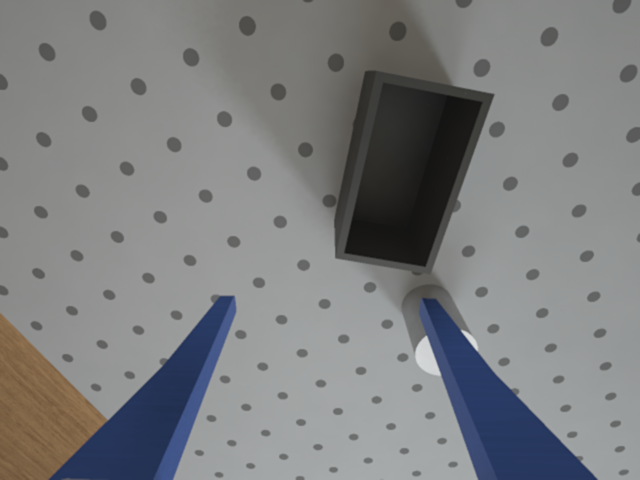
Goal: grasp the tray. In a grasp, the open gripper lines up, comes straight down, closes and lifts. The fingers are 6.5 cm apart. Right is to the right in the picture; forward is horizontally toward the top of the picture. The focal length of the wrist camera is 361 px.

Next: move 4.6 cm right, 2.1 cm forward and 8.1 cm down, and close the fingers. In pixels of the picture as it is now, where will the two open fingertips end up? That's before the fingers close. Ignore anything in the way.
(354, 181) and (478, 182)

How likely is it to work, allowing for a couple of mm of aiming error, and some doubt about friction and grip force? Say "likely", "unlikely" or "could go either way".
unlikely

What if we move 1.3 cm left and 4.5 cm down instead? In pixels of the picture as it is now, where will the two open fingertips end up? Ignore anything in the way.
(231, 246) and (370, 248)

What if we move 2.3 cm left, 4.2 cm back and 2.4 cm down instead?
(208, 347) and (348, 349)
